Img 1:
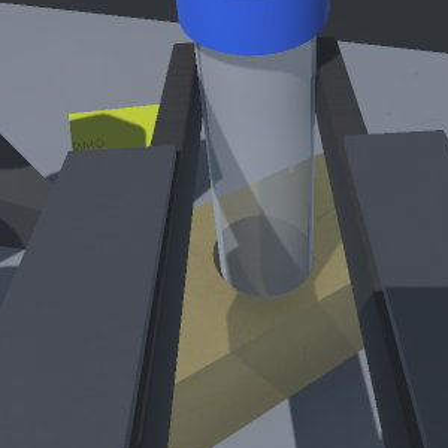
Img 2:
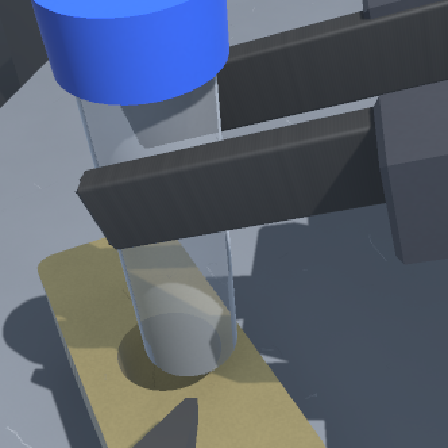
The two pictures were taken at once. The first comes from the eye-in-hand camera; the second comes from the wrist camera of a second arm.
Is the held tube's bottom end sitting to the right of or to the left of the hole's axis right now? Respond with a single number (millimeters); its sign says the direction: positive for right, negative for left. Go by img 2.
6.0

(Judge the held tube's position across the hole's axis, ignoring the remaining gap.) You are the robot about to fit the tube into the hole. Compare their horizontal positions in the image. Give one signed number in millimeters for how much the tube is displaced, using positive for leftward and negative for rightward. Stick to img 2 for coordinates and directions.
-6.0 mm

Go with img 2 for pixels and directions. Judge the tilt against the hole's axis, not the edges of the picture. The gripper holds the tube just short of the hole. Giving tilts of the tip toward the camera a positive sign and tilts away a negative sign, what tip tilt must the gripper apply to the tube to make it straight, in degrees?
+7°

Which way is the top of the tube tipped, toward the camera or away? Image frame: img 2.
toward

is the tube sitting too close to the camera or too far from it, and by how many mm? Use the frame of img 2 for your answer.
too close to the camera, 1.6 mm

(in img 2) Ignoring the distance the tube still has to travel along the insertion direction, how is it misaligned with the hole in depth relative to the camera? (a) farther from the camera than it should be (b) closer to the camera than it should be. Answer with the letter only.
b

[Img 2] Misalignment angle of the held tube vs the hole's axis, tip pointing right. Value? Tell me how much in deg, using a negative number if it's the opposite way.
1
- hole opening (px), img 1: (264, 253)
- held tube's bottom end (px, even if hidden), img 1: (266, 262)
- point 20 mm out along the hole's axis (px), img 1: (271, 203)
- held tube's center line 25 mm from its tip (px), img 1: (263, 197)
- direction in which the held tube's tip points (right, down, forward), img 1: [-0.03, 0.77, 0.64]
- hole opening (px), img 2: (169, 349)
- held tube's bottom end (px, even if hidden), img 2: (191, 338)
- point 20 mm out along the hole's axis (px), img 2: (159, 293)
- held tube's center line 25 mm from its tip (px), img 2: (179, 273)
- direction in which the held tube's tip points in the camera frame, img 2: [0.07, 0.65, 0.75]
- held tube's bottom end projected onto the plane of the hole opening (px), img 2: (192, 349)
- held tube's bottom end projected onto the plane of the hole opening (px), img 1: (265, 272)
